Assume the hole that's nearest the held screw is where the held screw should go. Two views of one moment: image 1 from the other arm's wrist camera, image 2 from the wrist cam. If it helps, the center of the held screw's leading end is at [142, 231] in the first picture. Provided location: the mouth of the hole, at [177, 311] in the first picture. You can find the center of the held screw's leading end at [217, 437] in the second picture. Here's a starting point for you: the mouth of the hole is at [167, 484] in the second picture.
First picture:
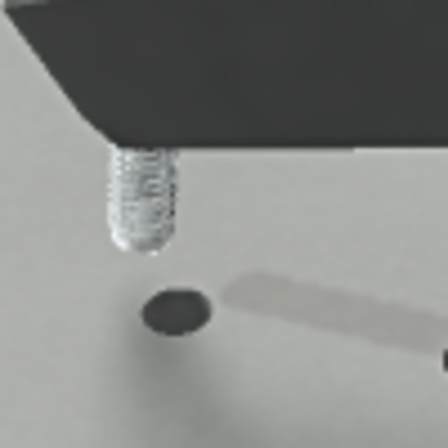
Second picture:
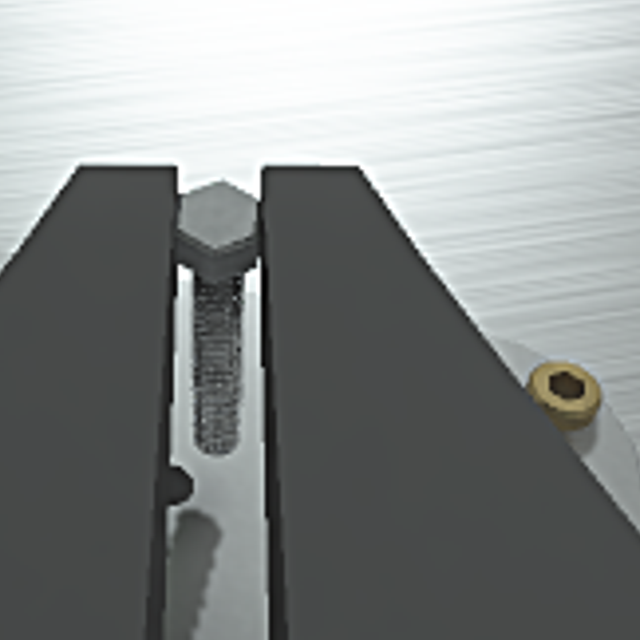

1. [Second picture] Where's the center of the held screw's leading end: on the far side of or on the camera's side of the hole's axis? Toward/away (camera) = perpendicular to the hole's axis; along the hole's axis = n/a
far side

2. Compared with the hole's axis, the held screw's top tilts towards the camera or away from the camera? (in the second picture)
towards

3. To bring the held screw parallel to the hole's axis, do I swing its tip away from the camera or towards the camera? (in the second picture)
towards

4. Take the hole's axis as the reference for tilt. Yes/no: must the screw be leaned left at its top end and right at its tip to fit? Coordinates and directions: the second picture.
no

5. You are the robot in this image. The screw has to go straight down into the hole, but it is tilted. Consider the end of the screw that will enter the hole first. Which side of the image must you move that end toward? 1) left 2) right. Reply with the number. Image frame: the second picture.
1
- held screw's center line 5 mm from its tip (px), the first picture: [144, 160]
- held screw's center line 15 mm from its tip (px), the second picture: [217, 293]
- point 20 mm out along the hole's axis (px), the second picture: [216, 254]
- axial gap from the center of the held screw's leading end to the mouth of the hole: 0.0023 m
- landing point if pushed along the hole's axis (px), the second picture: [211, 461]
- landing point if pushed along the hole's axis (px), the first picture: [147, 269]

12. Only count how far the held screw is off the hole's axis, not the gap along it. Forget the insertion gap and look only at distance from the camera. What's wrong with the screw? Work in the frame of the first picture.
Too far from the camera.

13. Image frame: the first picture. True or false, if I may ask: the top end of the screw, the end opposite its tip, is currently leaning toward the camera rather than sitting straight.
True
